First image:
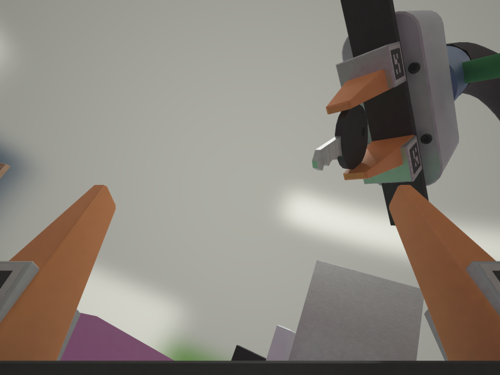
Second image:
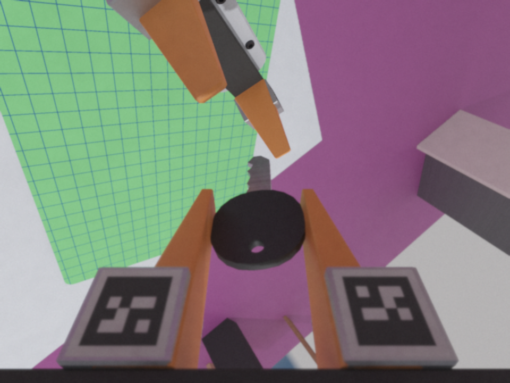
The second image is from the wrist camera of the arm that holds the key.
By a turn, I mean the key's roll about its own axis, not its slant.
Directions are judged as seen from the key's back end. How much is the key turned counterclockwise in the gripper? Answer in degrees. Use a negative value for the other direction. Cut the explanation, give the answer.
10.0
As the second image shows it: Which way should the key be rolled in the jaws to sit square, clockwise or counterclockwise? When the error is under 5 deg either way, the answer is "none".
Clockwise
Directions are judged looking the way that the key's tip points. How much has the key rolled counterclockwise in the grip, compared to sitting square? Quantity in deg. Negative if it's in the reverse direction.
10.0
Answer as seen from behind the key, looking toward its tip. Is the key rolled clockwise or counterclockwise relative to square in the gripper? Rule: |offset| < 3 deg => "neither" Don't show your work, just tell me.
Counterclockwise
